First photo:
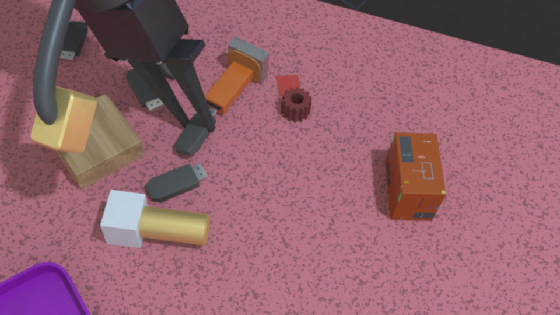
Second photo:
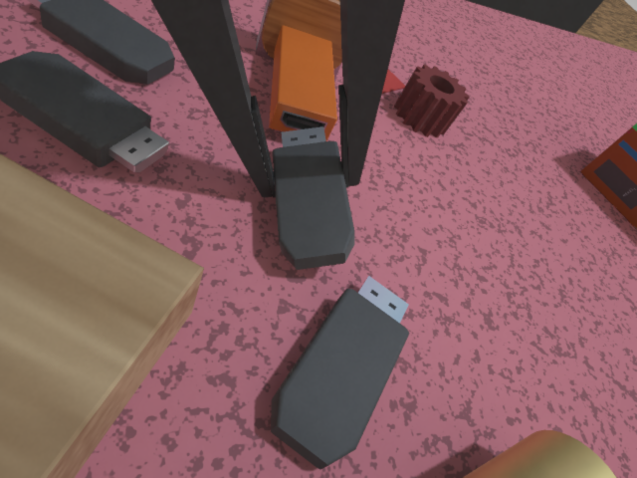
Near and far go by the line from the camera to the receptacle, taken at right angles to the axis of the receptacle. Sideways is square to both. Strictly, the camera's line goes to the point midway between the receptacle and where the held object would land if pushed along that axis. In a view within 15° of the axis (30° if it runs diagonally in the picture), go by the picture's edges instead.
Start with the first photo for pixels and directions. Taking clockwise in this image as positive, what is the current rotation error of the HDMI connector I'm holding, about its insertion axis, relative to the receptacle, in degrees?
-24.0°
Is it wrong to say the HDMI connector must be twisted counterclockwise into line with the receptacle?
Yes
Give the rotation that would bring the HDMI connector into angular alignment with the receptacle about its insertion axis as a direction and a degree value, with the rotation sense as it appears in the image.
clockwise 24.0 deg
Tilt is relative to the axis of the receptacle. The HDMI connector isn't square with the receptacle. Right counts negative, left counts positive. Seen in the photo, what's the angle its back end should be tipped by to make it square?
5.5°
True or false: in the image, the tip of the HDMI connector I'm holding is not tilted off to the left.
False
